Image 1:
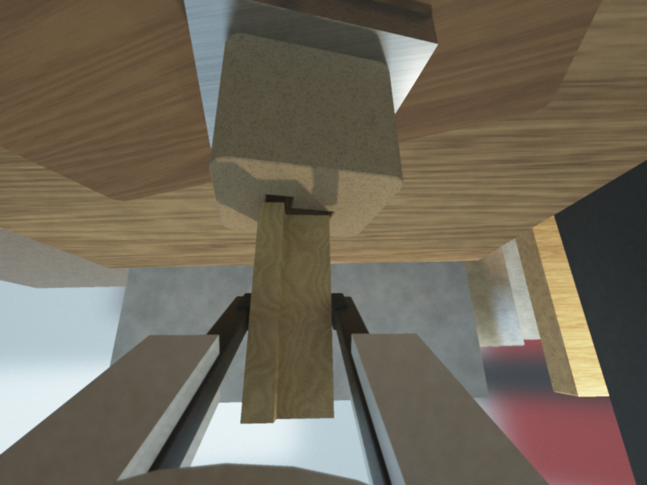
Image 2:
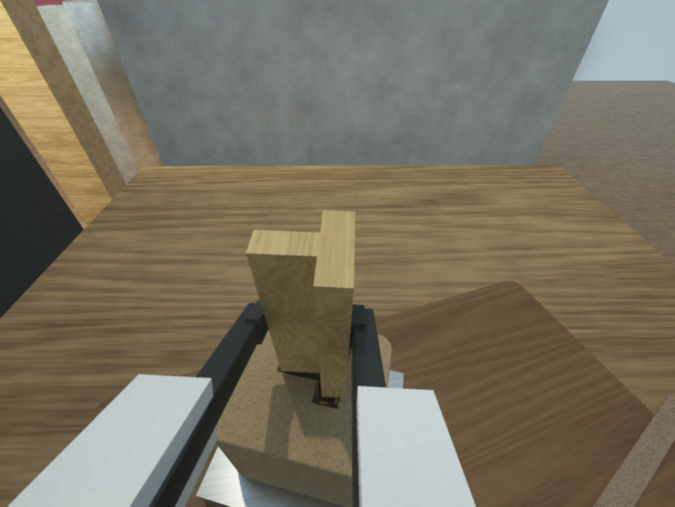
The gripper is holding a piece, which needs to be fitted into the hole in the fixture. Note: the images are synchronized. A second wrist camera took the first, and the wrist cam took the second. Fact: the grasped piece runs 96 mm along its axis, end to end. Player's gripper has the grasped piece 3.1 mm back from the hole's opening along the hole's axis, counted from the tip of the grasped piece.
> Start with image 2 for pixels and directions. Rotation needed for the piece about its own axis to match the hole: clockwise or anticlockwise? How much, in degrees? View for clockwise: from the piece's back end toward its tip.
Clockwise, 10°

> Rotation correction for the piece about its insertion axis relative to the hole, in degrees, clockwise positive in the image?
+10

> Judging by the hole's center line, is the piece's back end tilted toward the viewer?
Yes

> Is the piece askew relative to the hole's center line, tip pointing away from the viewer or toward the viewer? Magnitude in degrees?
Away, 5°
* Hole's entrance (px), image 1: [298, 214]
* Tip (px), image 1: [296, 220]
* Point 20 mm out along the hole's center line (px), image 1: [298, 247]
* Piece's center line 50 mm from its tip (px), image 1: [293, 309]
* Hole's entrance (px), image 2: [312, 367]
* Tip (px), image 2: [314, 362]
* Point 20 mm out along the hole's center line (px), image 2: [310, 348]
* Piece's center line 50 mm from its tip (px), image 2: [309, 315]
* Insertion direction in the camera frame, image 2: [0.00, 0.74, 0.67]
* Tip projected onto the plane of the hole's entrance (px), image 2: [314, 365]
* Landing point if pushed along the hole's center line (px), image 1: [296, 215]

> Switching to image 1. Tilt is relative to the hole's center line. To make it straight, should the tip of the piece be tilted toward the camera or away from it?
The tip should be tilted 5° toward the camera.

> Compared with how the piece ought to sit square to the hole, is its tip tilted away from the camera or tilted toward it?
Away from the camera

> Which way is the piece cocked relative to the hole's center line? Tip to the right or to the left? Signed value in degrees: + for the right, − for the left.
1
